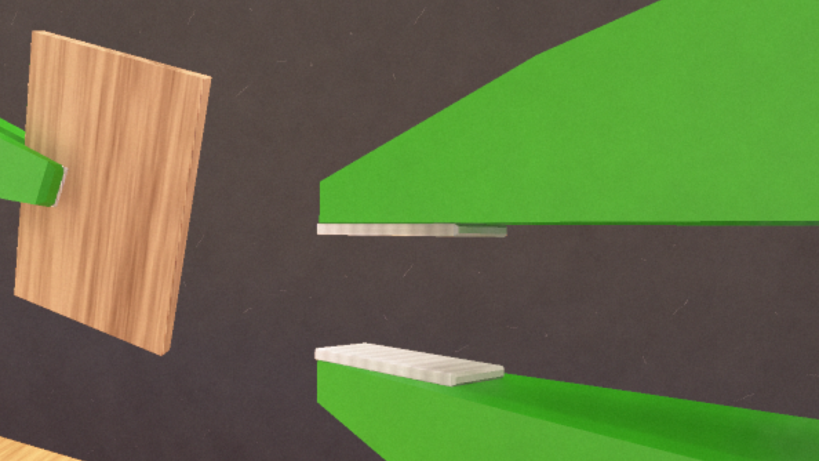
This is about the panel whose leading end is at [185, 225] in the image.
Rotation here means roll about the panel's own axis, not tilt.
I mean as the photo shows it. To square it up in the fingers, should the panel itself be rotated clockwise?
Yes
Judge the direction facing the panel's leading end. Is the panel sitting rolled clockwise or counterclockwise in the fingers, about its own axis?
Counterclockwise
